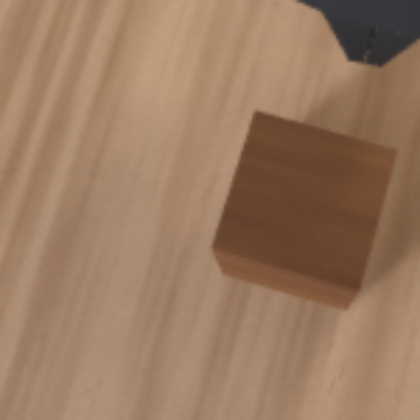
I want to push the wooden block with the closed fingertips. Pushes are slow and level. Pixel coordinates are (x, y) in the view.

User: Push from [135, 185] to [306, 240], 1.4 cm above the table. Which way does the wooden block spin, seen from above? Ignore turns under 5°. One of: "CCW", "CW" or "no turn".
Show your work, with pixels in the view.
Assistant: In the view, it goes mostly right.
The center of mass is at [303, 217].
The push's line passes below the center of mass.
Pushing right, below the center of mass, turns it counterclockwise.
Answer: CCW
